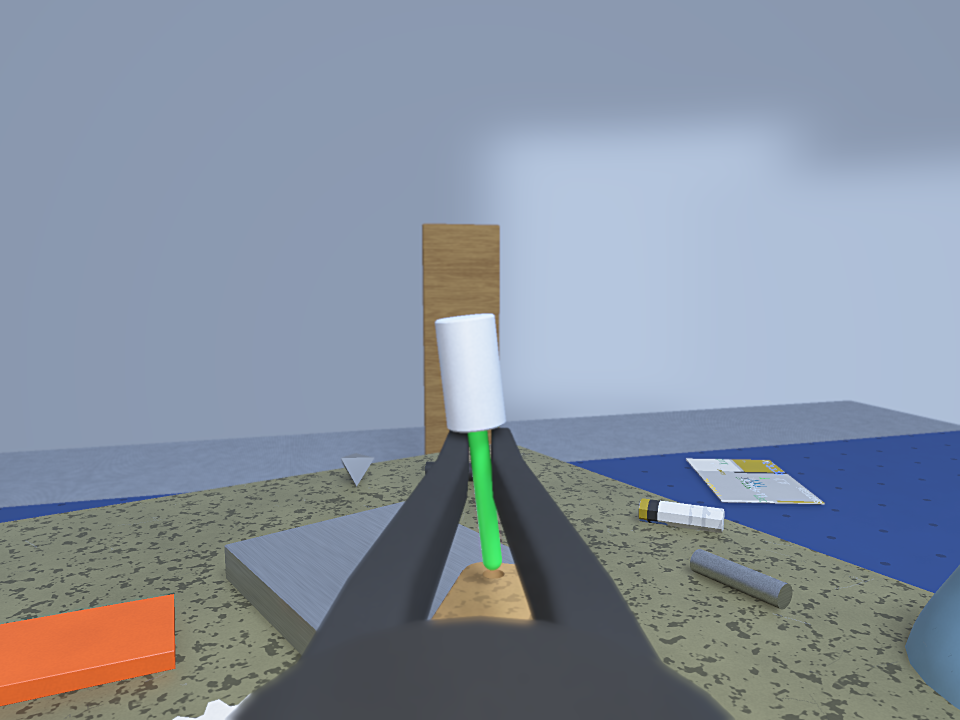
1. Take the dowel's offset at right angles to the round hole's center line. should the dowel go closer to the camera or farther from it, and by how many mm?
farther from the camera, 6.8 mm
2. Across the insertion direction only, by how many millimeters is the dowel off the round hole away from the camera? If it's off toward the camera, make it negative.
-6.8 mm
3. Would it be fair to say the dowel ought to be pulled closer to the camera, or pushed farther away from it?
pushed
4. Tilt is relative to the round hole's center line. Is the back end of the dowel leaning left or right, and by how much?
Left, 6°
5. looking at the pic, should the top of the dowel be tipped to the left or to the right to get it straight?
right
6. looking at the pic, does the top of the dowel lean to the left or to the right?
left
